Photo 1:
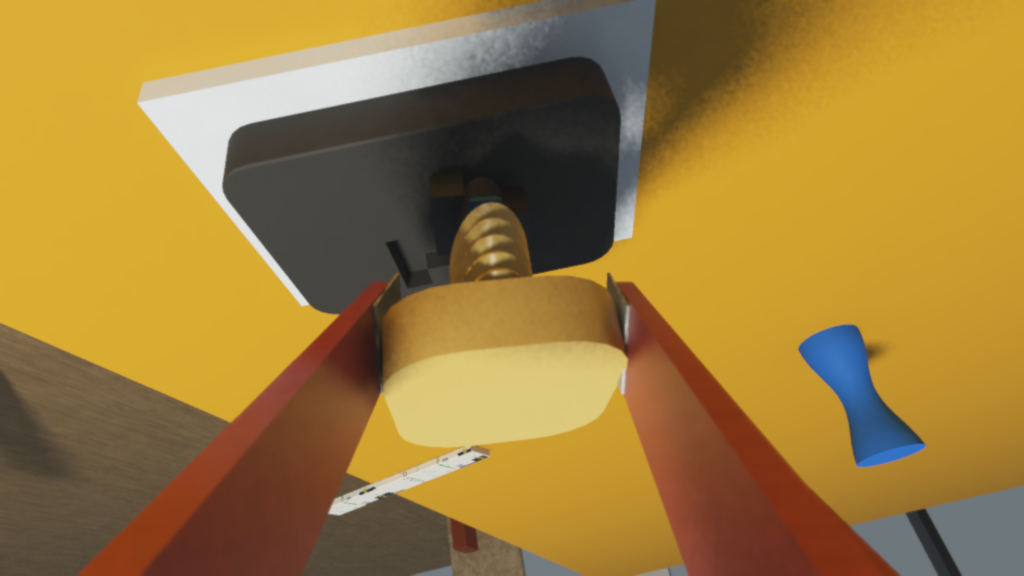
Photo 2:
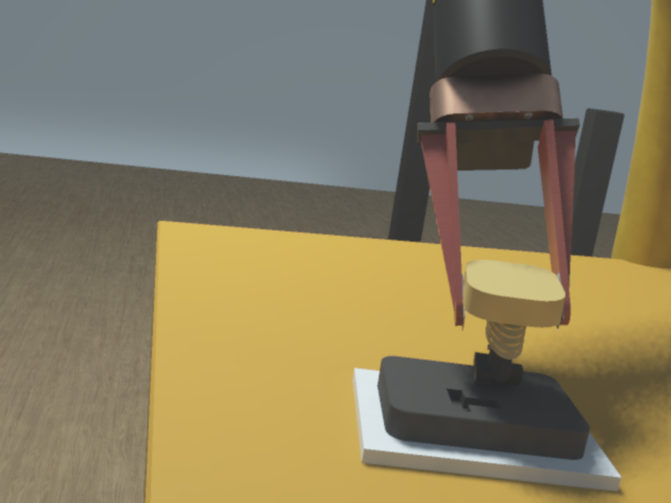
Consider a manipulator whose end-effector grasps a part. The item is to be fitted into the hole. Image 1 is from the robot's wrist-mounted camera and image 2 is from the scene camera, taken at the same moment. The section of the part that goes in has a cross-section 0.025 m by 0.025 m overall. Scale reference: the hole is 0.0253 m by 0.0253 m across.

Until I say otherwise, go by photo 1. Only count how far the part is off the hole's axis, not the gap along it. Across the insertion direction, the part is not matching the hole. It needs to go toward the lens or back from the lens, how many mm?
Back from the lens, 27 mm.
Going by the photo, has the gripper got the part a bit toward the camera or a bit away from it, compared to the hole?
A bit toward the camera, 27 mm.
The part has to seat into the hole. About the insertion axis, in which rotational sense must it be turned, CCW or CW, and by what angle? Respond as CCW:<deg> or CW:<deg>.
CCW:9
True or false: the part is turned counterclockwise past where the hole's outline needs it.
False
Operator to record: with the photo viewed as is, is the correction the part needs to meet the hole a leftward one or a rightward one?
Leftward
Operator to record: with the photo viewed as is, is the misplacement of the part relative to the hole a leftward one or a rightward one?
Rightward
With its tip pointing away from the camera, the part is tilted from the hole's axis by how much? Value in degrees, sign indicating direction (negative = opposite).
-3
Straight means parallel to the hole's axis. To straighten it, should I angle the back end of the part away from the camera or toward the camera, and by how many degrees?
Toward the camera, 3 degrees
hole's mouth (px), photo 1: [437, 258]
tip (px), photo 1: [478, 197]
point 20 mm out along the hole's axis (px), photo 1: [444, 313]
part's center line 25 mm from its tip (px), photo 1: [488, 275]
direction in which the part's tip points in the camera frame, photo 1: [-0.13, -0.85, 0.51]
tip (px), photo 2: [496, 380]
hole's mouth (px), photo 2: [474, 401]
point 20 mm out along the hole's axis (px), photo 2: [481, 365]
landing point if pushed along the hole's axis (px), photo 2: [495, 384]
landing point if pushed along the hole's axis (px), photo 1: [477, 190]
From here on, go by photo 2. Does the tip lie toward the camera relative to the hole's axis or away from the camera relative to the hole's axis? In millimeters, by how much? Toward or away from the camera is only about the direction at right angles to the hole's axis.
30 mm away
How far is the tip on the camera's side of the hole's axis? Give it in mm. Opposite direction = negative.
-30
